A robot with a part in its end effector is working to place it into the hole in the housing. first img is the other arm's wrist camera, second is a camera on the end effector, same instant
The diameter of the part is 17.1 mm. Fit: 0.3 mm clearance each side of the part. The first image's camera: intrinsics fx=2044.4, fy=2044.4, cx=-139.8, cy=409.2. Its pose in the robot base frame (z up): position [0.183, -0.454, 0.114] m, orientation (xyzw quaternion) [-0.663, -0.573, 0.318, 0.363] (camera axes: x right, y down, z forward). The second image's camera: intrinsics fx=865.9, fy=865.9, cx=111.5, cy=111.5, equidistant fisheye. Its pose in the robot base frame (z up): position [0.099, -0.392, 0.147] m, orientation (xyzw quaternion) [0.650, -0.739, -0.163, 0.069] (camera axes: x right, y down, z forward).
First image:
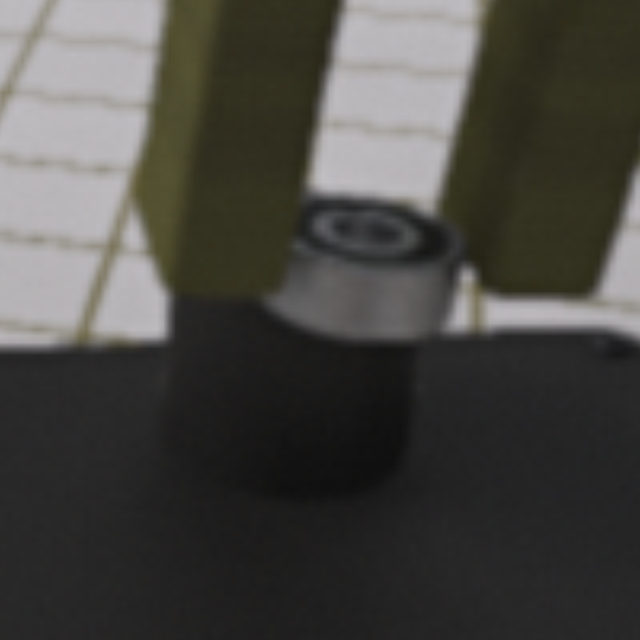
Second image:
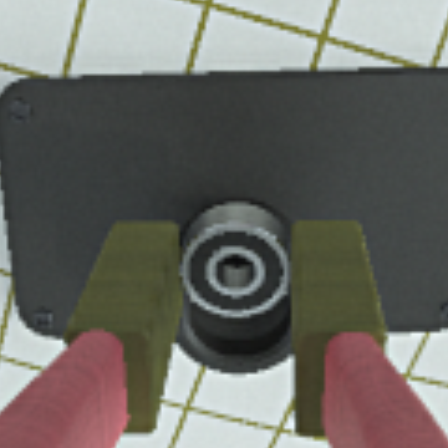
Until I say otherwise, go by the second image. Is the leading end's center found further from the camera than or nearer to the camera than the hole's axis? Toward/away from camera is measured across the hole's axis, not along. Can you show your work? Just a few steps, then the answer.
The second image: leading end at [236, 250], hole at [240, 317]
The first image: leading end at [354, 295], hole at [304, 243]
Let g be the gap along the axis, d the offset away from the second image's camera, and s the offset to the right in the second image
s ≈ -0.2 mm
In the second image it looks -10.6 mm out along the axis: 0.54 g + 0.84 d = -10.6
In the first image it looks -4.1 mm out along the axis: 0.89 g + 0.43 d - 0.15 s = -4.1
Solving: g = 2.1 mm, d = -14.0 mm
Answer: nearer

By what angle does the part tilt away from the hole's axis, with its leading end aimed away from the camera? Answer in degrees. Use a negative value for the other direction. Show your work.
Leading end at [236, 250]
10 mm back along its center line: [234, 286]
If it were straight, that would be at [238, 283]
The difference has a component of 3.1 px further from the camera
At about 5.8 px/mm, that's 3.1 / 5.8 = 0.5 mm
Its back end leans asin(0.5 / 10) = 3° that way, so its leading end points nearer to the camera
Answer: -3

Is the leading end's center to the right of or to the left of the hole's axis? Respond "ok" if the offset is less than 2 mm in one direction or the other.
ok

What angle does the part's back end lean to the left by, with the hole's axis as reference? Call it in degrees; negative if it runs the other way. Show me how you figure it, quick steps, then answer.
Leading end at [236, 250]
10 mm back along its center line: [234, 286]
If it were straight, that would be at [238, 283]
The difference has a component of 4.1 px to the left
At about 6.78 px/mm, that's 4.1 / 6.78 = 0.6 mm
Its back end leans asin(0.6 / 10) = 3° that way, so its leading end points to the right
Answer: +3
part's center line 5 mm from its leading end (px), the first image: [364, 243]
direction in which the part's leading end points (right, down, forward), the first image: [-0.05, 0.87, 0.48]
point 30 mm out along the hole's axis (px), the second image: [244, 434]
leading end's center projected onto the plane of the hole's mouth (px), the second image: [236, 244]
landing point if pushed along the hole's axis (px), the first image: [351, 317]

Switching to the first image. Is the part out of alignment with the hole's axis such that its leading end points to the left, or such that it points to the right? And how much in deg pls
2 degrees left

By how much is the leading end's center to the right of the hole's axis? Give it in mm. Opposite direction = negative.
+5.0

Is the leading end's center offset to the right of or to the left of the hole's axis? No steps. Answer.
right
